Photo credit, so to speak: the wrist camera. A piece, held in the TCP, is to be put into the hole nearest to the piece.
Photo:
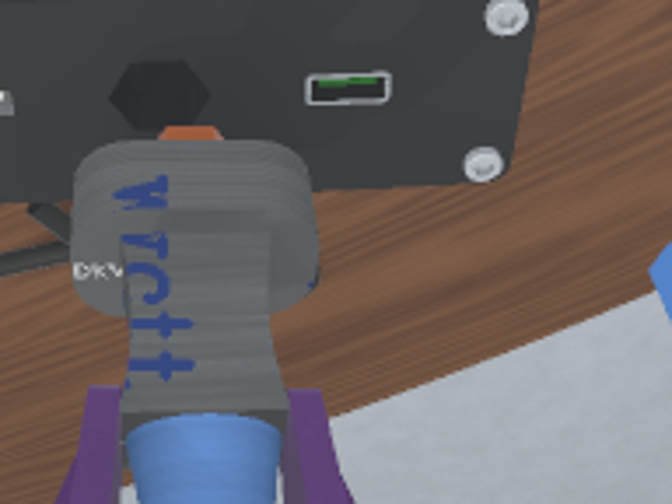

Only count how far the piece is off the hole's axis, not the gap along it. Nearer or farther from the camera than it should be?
farther

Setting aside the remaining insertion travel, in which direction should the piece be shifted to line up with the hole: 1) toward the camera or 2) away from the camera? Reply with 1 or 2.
1

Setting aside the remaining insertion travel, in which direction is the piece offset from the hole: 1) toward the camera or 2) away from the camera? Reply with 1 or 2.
2

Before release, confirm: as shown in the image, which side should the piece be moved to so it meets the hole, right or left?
Left

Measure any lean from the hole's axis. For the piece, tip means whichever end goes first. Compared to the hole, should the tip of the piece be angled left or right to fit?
Right.

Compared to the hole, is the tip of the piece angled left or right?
Left.

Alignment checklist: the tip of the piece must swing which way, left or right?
right
